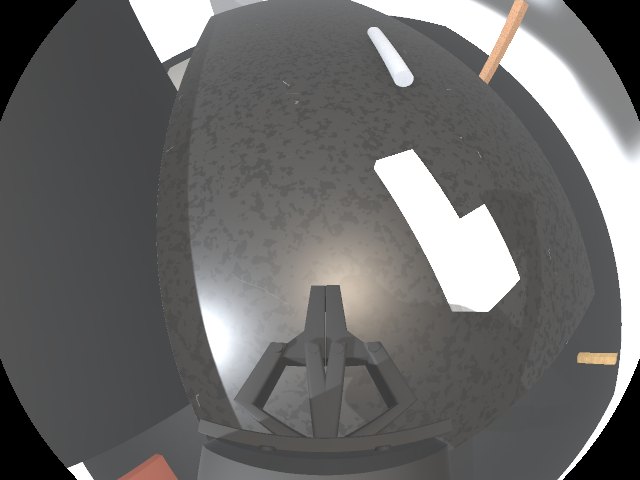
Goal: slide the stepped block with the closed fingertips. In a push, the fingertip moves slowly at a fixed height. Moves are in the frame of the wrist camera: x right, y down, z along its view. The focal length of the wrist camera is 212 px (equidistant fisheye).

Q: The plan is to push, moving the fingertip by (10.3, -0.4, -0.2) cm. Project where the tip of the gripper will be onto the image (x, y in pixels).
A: (477, 277)

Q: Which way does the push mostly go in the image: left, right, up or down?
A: right

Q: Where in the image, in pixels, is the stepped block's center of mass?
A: (457, 242)

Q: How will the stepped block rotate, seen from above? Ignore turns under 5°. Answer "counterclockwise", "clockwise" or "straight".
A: counterclockwise
